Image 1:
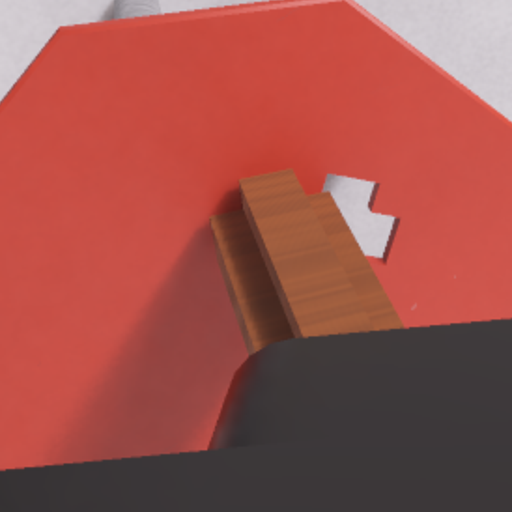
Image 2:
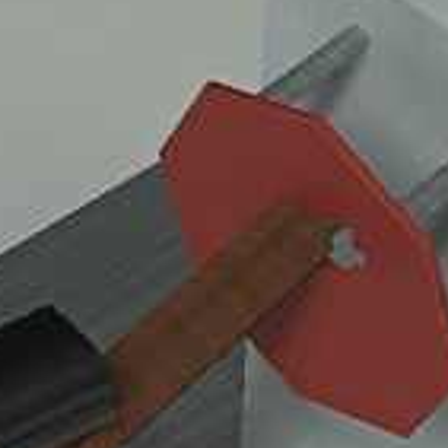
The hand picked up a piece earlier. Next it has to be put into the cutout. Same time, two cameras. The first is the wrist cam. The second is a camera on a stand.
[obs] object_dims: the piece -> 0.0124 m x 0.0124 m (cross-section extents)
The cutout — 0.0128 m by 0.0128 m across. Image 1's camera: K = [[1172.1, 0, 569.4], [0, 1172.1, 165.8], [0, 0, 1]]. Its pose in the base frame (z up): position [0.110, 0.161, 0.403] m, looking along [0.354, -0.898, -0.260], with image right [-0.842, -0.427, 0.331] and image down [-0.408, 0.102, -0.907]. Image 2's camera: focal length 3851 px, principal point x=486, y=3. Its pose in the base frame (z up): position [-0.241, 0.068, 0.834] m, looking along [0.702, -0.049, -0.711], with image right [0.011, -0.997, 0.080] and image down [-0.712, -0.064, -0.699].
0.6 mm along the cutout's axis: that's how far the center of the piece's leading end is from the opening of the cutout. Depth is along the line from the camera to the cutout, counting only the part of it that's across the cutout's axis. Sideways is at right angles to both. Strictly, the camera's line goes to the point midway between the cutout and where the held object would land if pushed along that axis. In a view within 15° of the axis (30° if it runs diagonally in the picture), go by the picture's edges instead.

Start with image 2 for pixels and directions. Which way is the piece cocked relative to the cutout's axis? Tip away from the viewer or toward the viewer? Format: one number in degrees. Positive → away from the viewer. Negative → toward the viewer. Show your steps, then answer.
If it were straight, the piece would be seen about 60° from end-on
It's seen about 59° from end-on
Its rear end leans 60 - 59 = 1° toward the viewer, so its tip points away from the viewer
Answer: 1

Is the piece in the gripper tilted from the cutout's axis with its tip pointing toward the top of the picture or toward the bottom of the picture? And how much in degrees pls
4° up

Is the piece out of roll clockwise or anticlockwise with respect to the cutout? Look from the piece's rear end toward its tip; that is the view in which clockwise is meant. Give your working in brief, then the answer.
Across its tip, its midline runs from x=292, y=198 to x=313, y=257
Matched to the cutout, that would run from x=304, y=203 to x=302, y=252
So it's rolled about 23° anticlockwise
Answer: Anticlockwise

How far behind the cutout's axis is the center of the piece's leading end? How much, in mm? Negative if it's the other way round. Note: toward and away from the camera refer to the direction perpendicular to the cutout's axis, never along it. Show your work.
Image 2: tip at x=303, y=228, cutout at x=336, y=247
Image 1: tip at x=273, y=226, cutout at x=337, y=232
Let g be the gap along the axis, d the offset away from image 2's camera, and s the offset downward in image 2
s ≈ -5.9 mm
In image 2 it looks 2.4 mm out along the axis: 0.86 g + 0.5 d = 2.4
In image 1 it looks -5.7 mm across the axis (right is positive): -0.91 d + 0.4 s = -5.7
Solving: g = 0.7 mm, d = 3.7 mm
Answer: 3.7

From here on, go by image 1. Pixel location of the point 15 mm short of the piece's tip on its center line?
x=305, y=298

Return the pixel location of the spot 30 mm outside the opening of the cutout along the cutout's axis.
x=401, y=379

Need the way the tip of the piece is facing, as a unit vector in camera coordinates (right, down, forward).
[-0.40, -0.41, 0.82]

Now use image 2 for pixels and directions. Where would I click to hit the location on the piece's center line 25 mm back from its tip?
x=203, y=318

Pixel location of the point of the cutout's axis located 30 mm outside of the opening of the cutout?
x=207, y=347

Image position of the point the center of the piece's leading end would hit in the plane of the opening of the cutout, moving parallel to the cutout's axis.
x=305, y=226

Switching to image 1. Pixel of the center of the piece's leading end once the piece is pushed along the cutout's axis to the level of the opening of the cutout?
x=273, y=223
